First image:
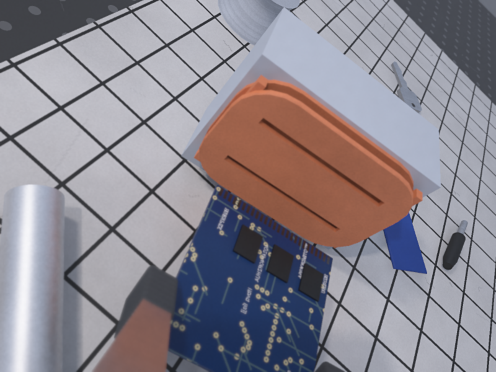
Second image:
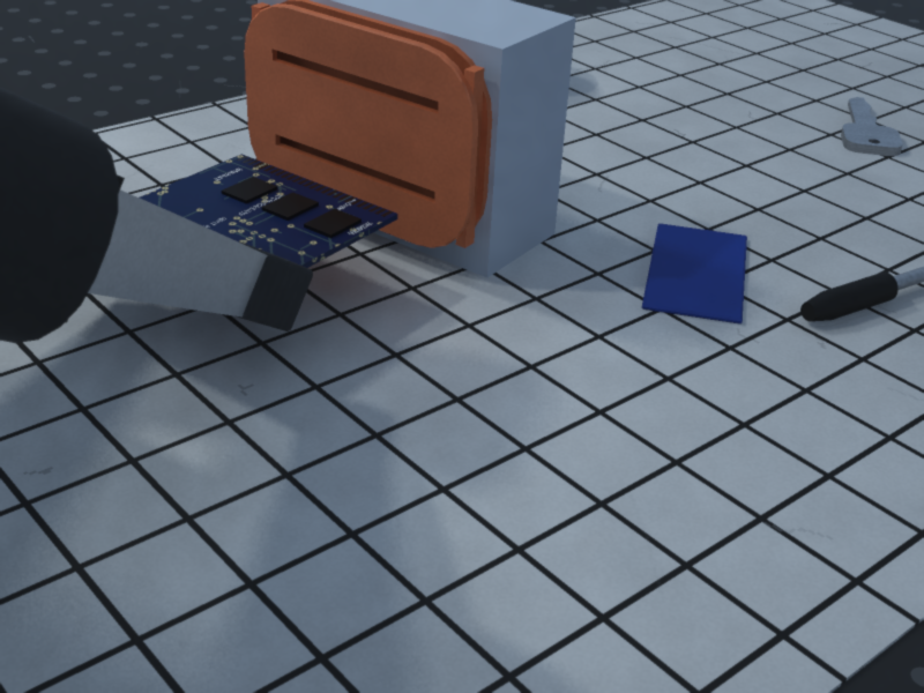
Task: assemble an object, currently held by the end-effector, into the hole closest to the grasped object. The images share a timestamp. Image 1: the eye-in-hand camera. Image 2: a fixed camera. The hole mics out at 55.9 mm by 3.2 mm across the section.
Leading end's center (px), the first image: (276, 223)
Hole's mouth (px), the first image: (284, 195)
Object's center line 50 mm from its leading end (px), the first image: (239, 350)
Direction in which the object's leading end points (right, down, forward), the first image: [0.26, -0.71, 0.65]
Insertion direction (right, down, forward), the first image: [0.26, -0.71, 0.65]
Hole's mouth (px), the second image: (351, 167)
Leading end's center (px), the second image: (317, 185)
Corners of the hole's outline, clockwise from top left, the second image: (275, 133), (435, 191), (434, 203), (275, 144)
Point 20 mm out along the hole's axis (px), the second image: (301, 191)
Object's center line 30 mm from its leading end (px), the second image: (234, 224)
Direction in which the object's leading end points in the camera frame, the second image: [0.59, -0.41, 0.70]
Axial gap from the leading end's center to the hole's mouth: 14 mm
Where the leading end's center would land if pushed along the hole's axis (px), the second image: (352, 168)
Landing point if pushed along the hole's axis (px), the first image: (284, 195)
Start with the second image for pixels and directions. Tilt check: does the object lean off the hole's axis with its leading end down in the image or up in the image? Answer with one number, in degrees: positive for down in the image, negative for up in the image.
0.1
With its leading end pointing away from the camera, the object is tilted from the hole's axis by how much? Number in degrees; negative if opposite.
-0.2
